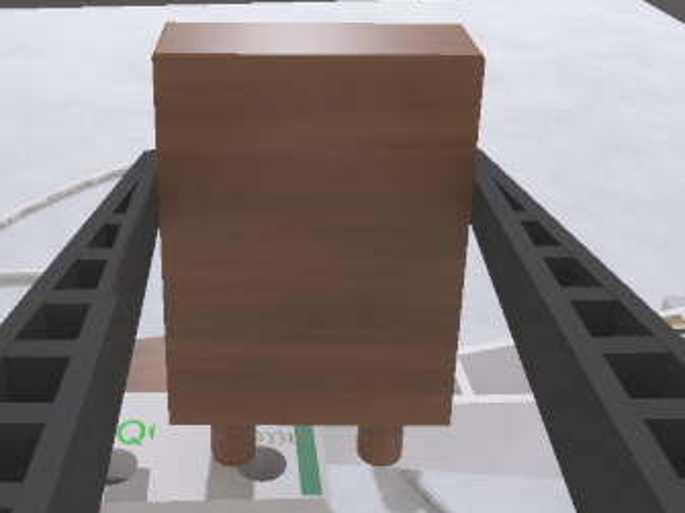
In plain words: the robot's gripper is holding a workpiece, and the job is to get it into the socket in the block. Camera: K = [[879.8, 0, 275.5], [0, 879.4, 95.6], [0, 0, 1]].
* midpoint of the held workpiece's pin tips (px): (306, 452)
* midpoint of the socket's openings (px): (187, 464)
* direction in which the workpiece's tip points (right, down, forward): [-0.01, 0.93, 0.36]
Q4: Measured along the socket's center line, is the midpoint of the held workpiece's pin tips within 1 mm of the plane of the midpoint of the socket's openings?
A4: yes
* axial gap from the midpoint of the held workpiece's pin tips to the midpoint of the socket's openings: 0.5 mm
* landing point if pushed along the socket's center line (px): (306, 454)
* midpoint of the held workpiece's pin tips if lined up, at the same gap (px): (187, 462)
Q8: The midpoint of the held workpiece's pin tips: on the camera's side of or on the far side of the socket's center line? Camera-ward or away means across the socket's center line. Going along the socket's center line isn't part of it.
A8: far side
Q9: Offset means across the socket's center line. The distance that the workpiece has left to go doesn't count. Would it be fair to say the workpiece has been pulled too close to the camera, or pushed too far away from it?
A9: pushed
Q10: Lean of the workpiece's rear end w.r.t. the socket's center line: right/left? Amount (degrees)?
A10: left, 1 degree
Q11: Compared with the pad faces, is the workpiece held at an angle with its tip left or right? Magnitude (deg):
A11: left, 1 degree
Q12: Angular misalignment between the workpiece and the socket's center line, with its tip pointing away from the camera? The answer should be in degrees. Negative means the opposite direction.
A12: 2
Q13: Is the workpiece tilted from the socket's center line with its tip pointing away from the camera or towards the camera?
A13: away
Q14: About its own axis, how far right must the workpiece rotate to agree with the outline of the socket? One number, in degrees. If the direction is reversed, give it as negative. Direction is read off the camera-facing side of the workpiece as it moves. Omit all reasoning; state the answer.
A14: 3
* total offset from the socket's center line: 21.5 mm
